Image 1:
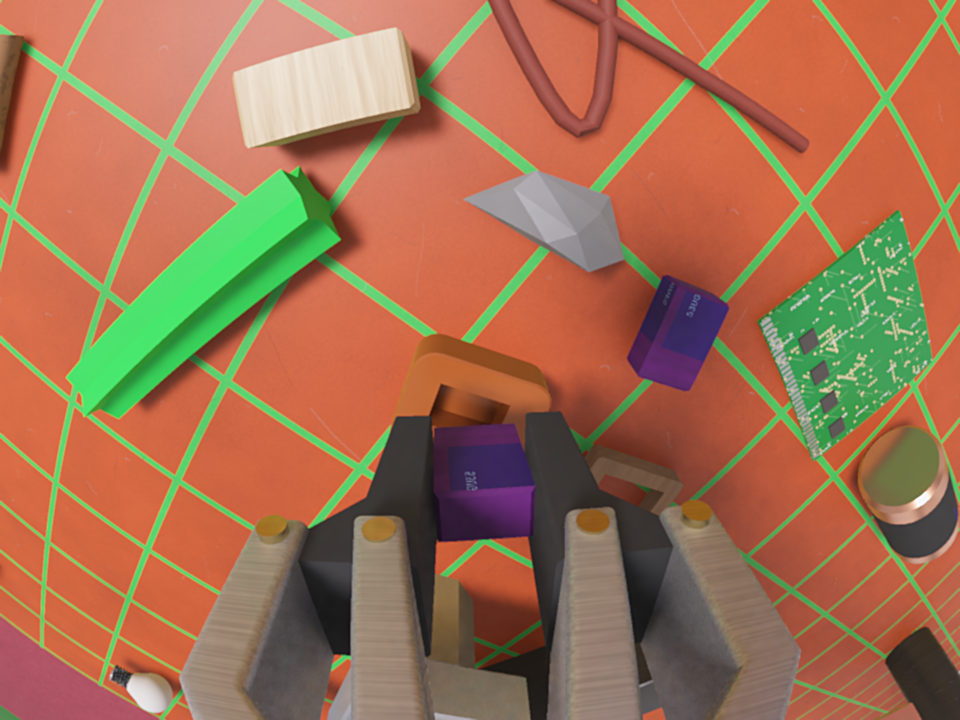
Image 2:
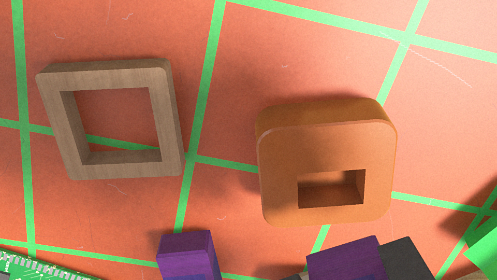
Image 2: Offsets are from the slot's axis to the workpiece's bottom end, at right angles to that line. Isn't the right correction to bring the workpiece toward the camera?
Yes

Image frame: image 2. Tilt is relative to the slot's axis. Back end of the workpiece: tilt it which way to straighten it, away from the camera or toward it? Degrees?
Toward the camera, 7°

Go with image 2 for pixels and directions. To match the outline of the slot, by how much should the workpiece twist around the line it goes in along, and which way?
Clockwise, 21°.

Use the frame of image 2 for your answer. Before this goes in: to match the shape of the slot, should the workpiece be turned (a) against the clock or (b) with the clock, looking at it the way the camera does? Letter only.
b
